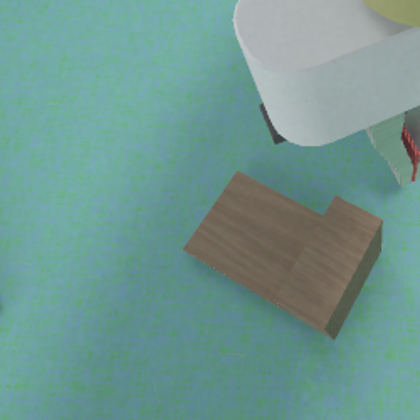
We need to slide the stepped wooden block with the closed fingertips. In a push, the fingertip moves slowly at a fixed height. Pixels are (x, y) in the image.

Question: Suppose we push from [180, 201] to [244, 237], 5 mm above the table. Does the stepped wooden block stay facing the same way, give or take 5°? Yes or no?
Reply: Yes
